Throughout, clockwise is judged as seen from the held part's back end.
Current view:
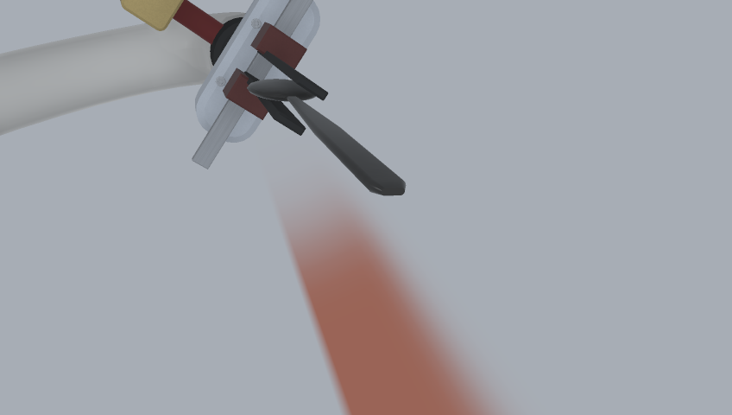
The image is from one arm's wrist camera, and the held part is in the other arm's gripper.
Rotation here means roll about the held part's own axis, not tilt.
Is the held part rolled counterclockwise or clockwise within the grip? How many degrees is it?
clockwise, 32°
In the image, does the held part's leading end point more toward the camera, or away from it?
toward
